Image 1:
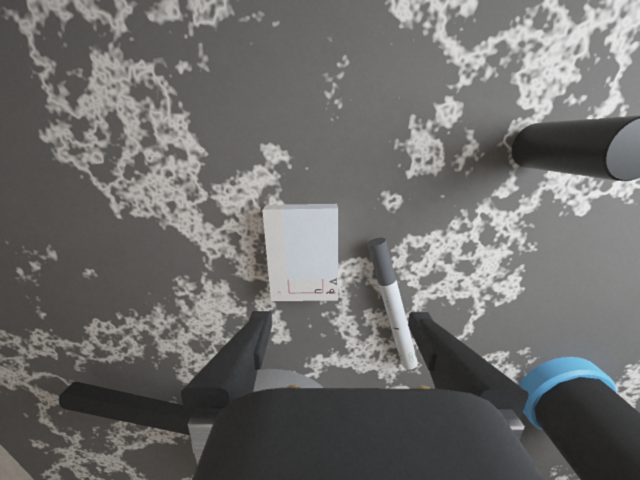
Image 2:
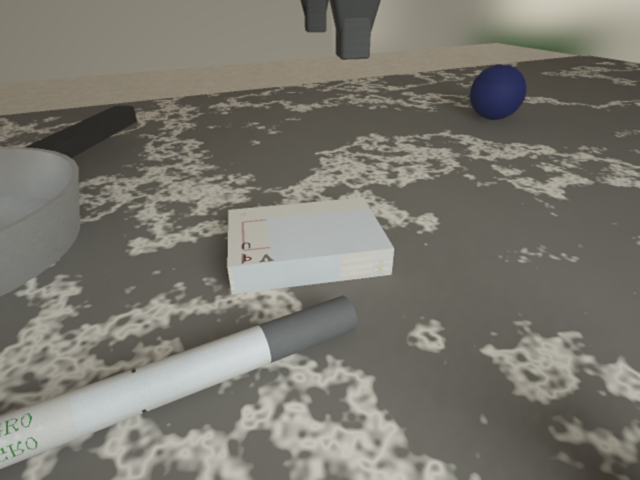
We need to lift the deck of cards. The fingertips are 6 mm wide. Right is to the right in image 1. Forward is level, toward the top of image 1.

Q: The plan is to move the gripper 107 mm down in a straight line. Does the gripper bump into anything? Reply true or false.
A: true
